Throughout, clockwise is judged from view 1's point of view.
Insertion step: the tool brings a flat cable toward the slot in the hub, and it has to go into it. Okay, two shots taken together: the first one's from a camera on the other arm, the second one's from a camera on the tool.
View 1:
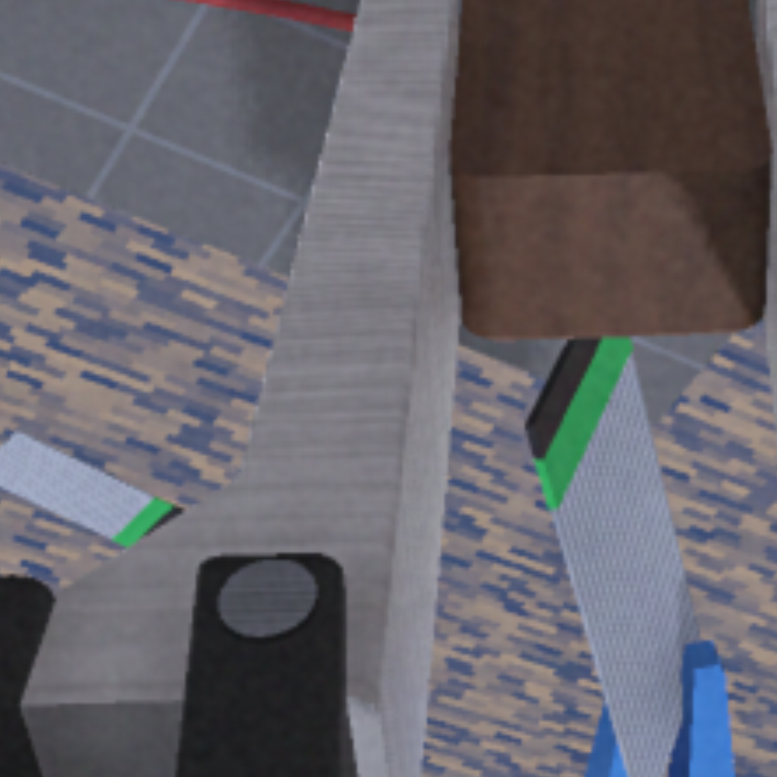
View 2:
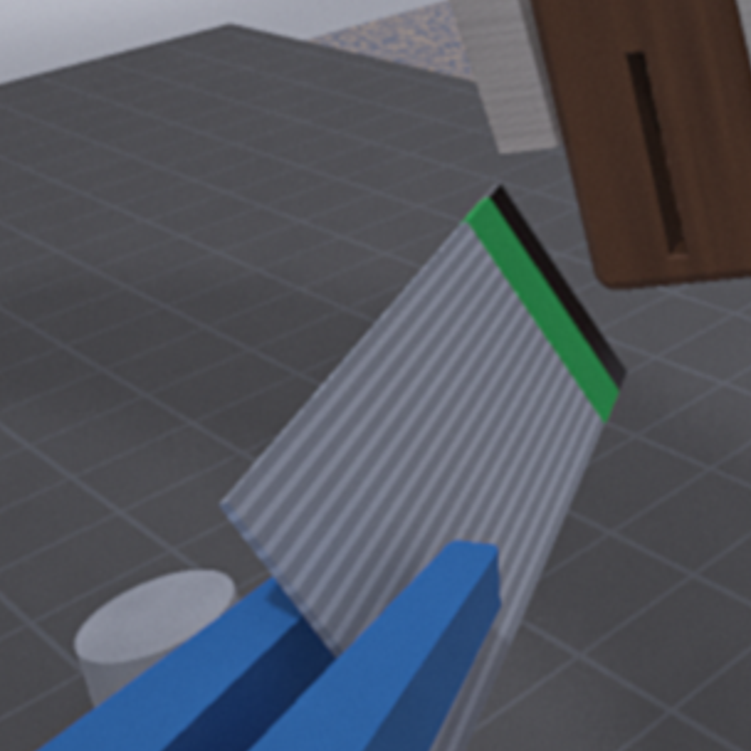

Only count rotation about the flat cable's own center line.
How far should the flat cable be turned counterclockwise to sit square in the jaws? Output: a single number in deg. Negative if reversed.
32
